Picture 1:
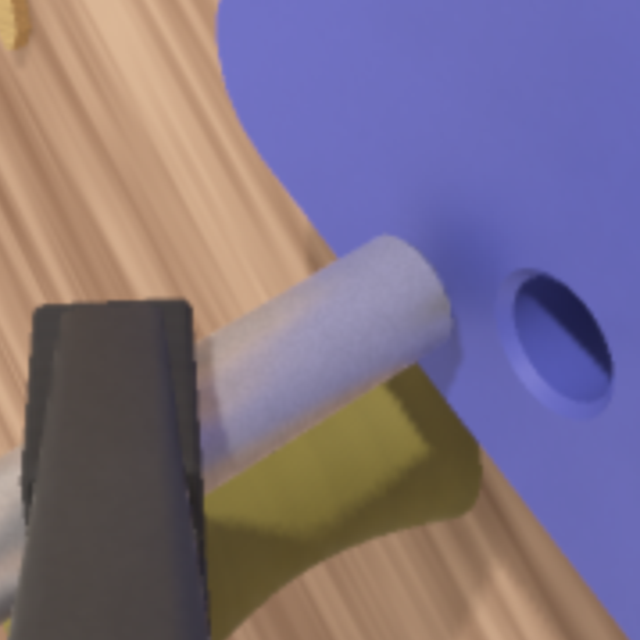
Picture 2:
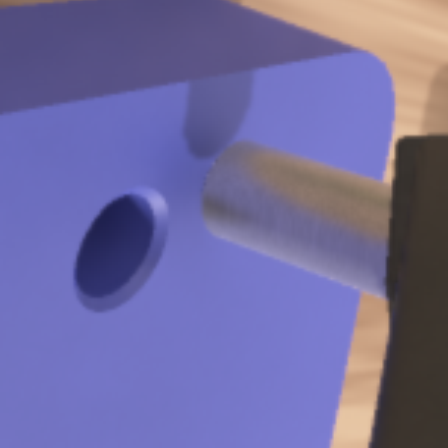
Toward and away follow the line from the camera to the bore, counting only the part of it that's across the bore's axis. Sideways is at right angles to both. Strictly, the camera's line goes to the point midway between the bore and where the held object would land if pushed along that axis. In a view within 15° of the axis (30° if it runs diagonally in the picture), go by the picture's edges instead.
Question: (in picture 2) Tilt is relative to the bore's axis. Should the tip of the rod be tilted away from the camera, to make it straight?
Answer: No

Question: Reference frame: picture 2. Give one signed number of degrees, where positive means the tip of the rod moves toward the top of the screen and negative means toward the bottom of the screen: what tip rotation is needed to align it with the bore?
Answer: 4

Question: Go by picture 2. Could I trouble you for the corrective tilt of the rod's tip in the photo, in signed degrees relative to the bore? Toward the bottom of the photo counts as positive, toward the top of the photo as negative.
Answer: -4°

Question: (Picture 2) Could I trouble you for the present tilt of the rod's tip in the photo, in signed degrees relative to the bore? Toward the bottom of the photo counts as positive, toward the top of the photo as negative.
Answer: +4°

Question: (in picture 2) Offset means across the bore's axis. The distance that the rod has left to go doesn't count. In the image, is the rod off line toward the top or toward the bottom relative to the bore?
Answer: Toward the top

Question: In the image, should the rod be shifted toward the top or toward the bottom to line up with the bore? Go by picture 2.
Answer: Toward the bottom

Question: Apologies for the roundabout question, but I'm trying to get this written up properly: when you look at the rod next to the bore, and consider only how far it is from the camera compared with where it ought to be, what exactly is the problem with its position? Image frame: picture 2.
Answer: It's too far from the camera

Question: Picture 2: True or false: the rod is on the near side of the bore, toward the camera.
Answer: False
